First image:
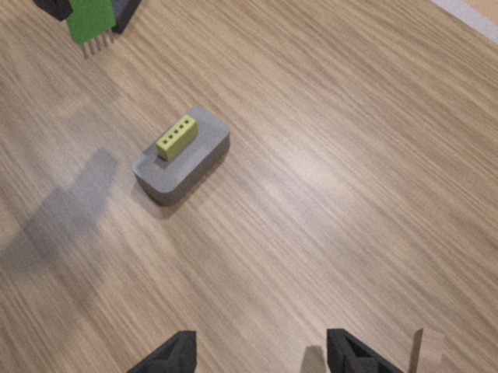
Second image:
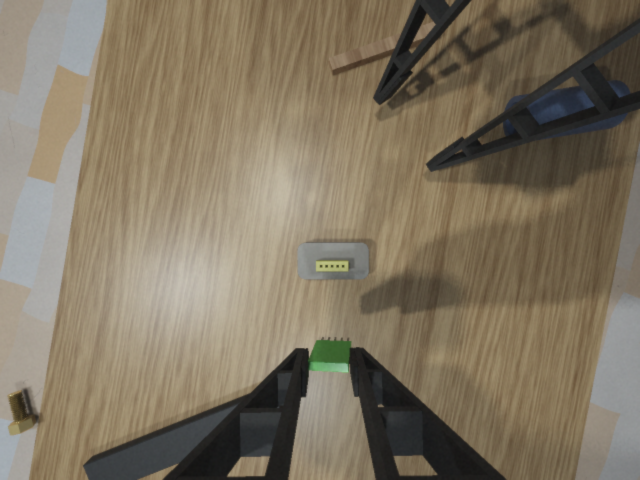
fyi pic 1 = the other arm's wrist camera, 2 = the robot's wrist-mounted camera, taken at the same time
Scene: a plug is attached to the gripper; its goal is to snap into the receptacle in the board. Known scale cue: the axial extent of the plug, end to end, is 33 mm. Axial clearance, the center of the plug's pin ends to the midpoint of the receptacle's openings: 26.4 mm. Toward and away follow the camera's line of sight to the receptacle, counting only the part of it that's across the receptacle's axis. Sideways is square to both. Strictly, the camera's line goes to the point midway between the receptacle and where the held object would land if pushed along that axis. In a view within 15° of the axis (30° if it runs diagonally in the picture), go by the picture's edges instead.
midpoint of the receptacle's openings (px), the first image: (176, 131)
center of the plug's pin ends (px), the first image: (99, 50)
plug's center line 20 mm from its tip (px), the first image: (87, 5)
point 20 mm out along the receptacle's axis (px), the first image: (169, 103)
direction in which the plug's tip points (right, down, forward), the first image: [-0.04, 0.60, 0.80]
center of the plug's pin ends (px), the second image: (335, 338)
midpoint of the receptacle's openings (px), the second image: (332, 266)
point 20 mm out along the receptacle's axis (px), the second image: (333, 269)
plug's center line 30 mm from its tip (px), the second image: (328, 363)
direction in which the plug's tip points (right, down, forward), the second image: [0.15, -0.09, 0.98]
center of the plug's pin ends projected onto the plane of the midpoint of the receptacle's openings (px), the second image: (334, 325)
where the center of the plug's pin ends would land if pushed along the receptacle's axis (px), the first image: (116, 92)
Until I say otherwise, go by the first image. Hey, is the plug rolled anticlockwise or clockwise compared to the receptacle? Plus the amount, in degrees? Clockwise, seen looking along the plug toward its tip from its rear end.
anticlockwise, 1°
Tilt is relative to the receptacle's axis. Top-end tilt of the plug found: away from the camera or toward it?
The top end is tilted 8° away from the camera.
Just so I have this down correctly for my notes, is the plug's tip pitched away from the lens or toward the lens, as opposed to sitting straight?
Toward
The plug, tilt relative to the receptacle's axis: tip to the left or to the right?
left
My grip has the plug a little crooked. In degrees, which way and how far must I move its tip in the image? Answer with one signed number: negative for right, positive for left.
-4°
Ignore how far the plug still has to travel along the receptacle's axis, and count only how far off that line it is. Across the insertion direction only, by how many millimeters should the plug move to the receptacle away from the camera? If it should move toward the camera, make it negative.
-31 mm
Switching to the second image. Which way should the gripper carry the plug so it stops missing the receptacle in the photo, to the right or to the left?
It should carry it to the left.
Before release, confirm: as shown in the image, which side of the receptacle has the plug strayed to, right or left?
Right
